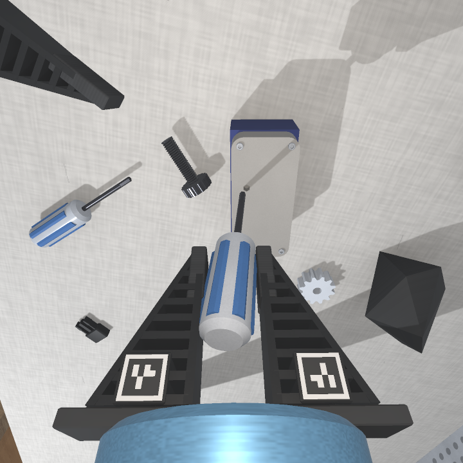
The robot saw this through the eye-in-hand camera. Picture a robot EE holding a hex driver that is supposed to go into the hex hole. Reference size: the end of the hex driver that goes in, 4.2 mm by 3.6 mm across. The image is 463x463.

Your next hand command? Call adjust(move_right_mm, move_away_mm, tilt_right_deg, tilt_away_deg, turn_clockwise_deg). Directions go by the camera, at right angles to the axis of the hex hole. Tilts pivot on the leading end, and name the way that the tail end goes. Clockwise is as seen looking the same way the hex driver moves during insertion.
adjust(2.8, -2.0, 4, -6, 20)
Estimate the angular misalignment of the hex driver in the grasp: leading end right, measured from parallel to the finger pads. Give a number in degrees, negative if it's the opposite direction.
6
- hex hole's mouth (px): [246, 188]
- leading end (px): [242, 193]
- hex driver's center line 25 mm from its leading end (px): [239, 214]
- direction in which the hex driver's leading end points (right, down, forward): [0.09, -0.62, 0.78]
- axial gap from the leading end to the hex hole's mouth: 4.3 mm
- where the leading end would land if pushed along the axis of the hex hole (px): [242, 191]
